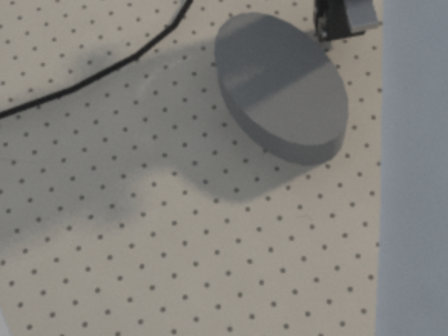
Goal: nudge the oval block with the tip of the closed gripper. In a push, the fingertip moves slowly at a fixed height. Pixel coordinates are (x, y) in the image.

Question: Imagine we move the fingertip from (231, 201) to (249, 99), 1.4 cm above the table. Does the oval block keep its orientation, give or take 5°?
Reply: No
